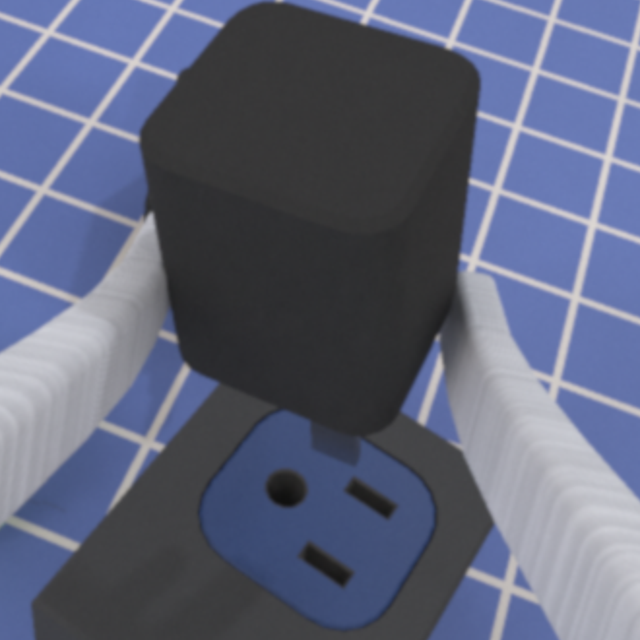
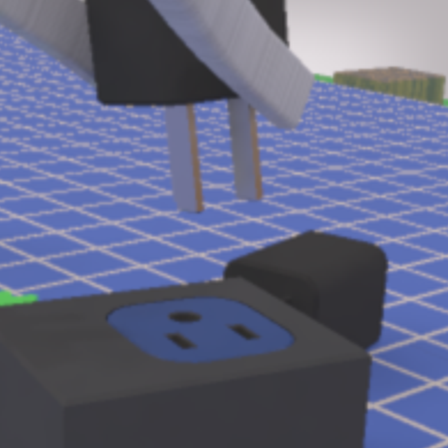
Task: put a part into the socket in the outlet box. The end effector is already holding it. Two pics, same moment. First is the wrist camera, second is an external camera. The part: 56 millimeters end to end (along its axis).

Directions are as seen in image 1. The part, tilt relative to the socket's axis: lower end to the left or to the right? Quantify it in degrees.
Right, 9°
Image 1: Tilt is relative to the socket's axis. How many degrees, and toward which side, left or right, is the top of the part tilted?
9 degrees, left
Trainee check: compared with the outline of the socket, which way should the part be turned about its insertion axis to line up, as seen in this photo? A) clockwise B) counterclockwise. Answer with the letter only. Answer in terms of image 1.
A
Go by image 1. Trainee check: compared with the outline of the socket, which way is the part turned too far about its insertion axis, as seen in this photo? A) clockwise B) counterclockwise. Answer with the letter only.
B
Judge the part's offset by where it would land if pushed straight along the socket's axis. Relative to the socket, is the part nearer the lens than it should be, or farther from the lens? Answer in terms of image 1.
Farther
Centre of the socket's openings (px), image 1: (319, 510)
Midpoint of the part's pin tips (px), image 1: (321, 402)
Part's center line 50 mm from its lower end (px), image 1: (313, 141)
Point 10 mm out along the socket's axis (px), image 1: (330, 478)
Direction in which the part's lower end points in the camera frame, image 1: [0.04, 0.67, 0.74]
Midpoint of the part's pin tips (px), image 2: (204, 203)
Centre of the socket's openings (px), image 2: (199, 326)
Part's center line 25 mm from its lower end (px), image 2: (190, 61)
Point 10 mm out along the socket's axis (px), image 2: (201, 274)
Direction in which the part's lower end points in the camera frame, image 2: [0.09, 0.96, 0.25]
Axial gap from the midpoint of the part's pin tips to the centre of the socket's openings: 21.3 mm
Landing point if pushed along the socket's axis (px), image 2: (199, 315)
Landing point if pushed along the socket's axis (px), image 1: (299, 476)
